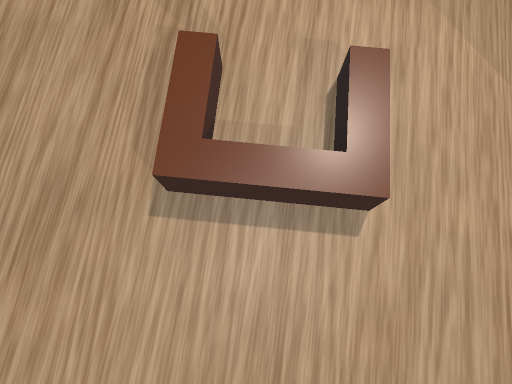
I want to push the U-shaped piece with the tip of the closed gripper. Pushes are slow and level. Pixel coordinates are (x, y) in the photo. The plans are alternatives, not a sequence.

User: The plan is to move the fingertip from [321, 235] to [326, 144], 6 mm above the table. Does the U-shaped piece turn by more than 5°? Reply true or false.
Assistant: true

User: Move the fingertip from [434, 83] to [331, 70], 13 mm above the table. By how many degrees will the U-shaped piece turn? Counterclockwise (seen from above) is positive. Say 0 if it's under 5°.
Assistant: 15

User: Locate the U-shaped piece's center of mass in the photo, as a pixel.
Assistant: [274, 137]

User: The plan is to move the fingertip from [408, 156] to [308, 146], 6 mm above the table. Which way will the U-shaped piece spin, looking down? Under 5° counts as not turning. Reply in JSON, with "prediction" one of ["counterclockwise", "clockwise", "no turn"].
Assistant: {"prediction": "no turn"}

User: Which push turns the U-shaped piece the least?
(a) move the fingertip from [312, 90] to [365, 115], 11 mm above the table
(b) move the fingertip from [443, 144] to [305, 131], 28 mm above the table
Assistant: (b)

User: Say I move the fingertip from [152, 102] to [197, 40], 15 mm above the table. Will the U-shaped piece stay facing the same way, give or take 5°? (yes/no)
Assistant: no

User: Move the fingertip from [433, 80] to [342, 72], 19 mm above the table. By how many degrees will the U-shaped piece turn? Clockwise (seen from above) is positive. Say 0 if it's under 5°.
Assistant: -11

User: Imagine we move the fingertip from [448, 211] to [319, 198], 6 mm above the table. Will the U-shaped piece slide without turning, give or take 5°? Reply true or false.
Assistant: false

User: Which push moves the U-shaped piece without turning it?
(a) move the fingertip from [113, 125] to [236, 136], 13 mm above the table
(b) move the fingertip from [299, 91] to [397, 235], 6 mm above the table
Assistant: (a)

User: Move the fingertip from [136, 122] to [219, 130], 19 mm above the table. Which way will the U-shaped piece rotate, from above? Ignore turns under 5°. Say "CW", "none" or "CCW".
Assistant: none

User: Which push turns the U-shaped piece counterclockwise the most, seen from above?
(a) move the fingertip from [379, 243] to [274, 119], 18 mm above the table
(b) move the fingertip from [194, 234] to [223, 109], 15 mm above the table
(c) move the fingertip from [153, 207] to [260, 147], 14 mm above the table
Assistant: (a)
